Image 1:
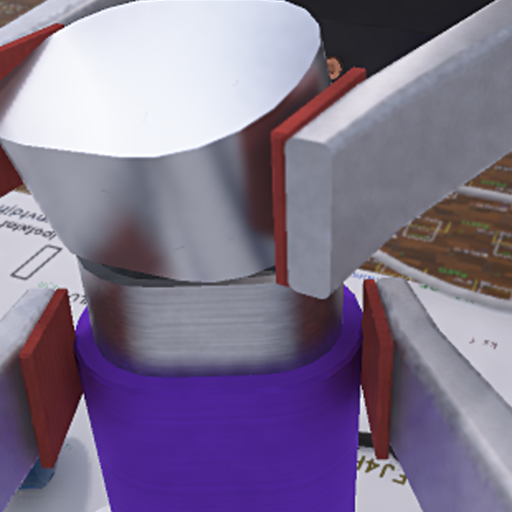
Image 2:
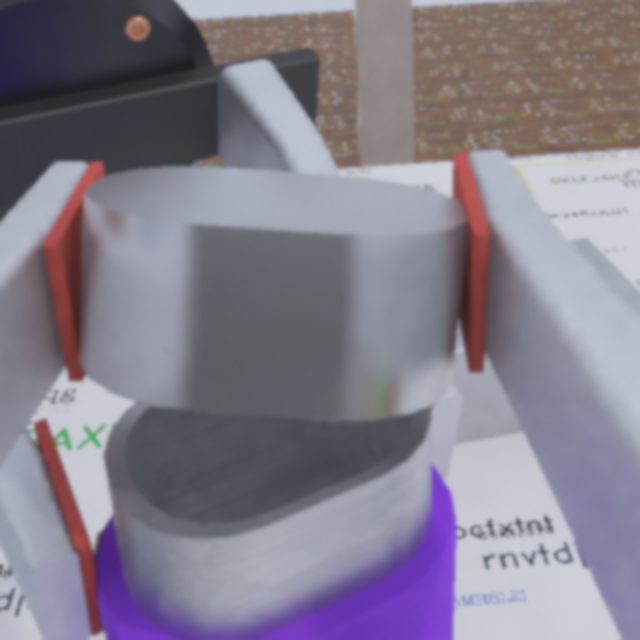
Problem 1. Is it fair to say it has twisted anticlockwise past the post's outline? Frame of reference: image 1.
No

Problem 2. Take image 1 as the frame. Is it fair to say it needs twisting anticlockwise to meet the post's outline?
Yes

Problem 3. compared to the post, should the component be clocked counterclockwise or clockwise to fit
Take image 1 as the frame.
counterclockwise

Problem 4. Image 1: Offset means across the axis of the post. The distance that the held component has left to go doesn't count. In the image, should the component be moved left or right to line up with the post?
Right

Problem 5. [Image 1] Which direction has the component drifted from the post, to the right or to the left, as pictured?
It has drifted to the left.

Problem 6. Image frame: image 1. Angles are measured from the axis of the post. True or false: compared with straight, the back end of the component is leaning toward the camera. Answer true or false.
true

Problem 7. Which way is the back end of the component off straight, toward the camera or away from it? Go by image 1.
Toward the camera, by 10°.

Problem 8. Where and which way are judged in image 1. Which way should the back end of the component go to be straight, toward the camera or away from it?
Away from the camera, by 10°.

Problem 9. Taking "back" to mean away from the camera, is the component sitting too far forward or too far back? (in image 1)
too far forward

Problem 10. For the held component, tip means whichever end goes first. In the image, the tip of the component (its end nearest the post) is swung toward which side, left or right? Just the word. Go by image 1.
right

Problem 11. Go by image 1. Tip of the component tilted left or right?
Right
